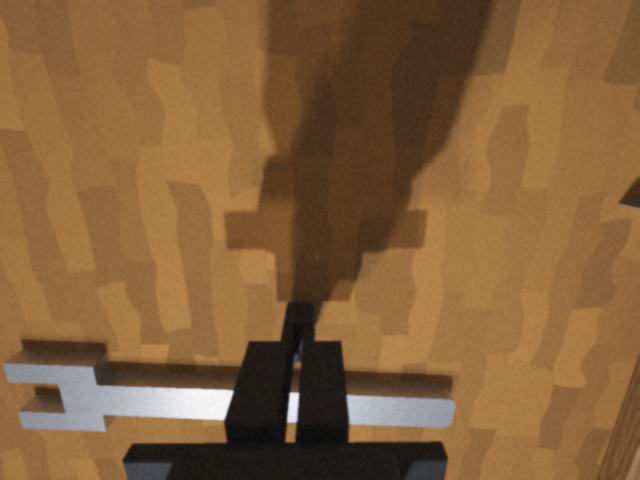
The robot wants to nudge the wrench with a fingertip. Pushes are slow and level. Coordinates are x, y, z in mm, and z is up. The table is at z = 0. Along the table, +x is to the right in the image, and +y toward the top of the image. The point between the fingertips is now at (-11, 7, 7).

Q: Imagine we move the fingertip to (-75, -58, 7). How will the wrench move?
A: It slides along with almost no turn.

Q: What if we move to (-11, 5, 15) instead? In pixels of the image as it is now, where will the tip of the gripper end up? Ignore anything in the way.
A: (300, 334)

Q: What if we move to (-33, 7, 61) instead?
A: (229, 404)
